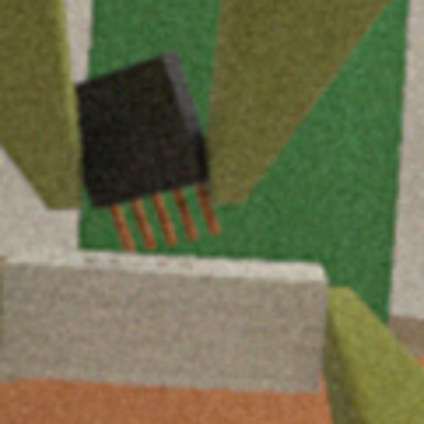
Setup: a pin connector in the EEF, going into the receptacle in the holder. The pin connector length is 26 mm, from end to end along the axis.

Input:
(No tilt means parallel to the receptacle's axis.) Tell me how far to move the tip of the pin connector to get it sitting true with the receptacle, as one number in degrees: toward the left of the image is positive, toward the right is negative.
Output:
21.6°
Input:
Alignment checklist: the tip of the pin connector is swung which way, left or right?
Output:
right
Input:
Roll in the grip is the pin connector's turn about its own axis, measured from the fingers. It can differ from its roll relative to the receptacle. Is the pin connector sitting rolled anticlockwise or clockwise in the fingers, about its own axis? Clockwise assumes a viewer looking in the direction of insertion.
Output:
clockwise
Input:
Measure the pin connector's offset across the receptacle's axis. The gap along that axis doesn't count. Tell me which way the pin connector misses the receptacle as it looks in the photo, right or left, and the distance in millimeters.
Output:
Right, 4.8 millimeters
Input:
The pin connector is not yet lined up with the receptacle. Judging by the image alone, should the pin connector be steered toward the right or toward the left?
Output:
Toward the left
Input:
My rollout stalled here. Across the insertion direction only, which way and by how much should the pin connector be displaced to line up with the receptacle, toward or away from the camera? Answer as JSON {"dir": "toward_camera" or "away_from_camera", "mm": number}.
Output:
{"dir": "away_from_camera", "mm": 3.6}
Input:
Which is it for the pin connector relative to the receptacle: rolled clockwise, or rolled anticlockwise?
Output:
clockwise
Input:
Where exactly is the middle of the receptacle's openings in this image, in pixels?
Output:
(137, 262)
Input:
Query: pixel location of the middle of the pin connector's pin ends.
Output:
(171, 243)
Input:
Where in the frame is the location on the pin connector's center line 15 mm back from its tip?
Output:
(137, 143)
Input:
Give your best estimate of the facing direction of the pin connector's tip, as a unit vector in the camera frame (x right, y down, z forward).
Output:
[0.31, 0.95, 0.04]
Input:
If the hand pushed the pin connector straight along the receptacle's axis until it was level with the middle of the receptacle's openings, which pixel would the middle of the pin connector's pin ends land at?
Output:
(170, 270)
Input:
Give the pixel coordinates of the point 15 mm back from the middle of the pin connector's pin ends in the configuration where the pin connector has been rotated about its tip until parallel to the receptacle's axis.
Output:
(177, 138)
